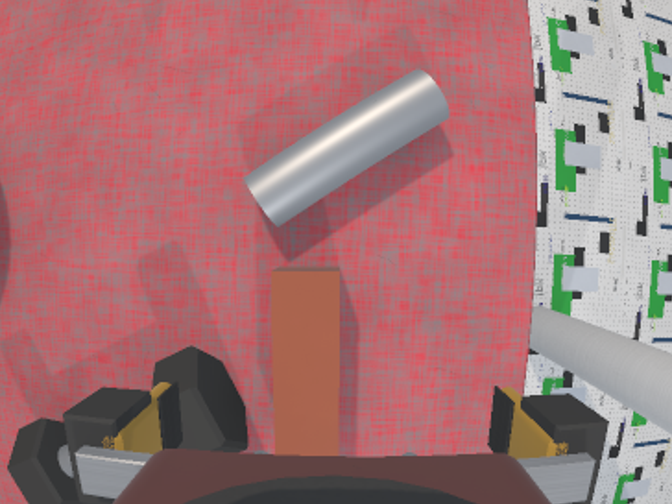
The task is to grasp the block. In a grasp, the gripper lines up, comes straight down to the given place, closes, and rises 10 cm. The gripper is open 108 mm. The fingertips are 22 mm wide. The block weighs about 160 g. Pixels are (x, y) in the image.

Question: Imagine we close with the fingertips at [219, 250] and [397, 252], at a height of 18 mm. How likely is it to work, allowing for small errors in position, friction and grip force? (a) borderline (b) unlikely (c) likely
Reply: a
